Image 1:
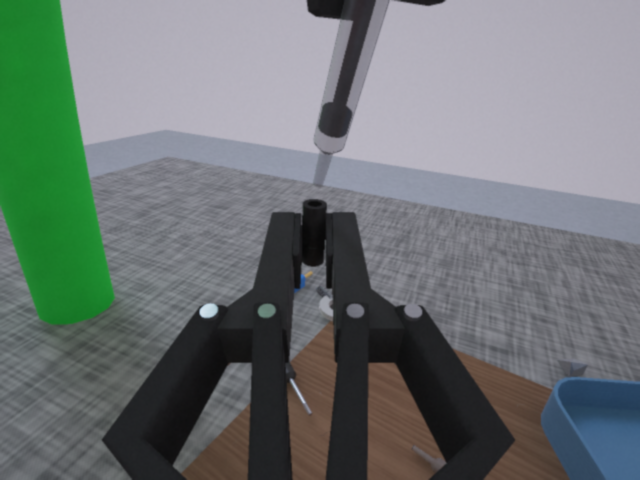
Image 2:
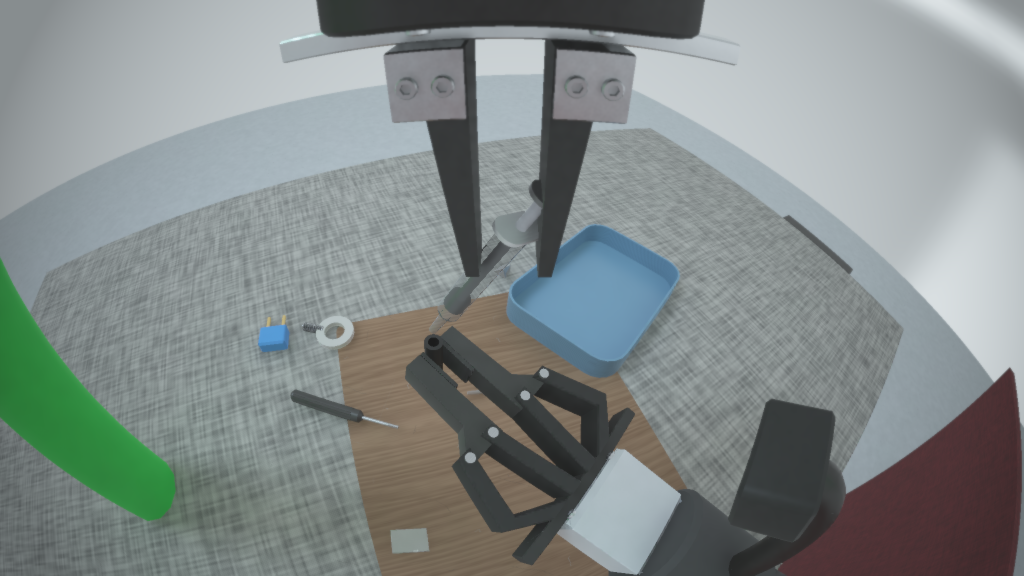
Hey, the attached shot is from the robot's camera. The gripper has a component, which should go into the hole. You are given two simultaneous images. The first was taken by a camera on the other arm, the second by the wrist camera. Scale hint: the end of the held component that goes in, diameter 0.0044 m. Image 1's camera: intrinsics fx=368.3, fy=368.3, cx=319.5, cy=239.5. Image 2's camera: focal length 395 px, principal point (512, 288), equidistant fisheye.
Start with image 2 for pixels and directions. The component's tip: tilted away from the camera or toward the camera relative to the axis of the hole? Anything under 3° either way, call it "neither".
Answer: Away
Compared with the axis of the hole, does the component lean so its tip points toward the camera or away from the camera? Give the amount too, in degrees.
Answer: 8.6° away
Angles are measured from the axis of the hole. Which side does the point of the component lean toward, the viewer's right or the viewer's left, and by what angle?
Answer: The viewer's left, 21.9°
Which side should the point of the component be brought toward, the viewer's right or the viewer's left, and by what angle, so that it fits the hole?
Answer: The viewer's right, 21.9°
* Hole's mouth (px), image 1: (314, 203)
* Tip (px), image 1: (317, 183)
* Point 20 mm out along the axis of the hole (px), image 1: (316, 147)
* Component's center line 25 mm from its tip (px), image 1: (334, 121)
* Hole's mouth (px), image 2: (433, 342)
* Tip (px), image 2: (432, 330)
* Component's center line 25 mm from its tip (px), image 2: (456, 301)
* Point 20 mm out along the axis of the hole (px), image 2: (433, 313)
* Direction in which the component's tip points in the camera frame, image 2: [-0.52, 0.52, 0.68]
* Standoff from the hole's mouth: 7.0 mm
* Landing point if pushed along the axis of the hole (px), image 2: (433, 339)
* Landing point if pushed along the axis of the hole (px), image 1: (317, 202)
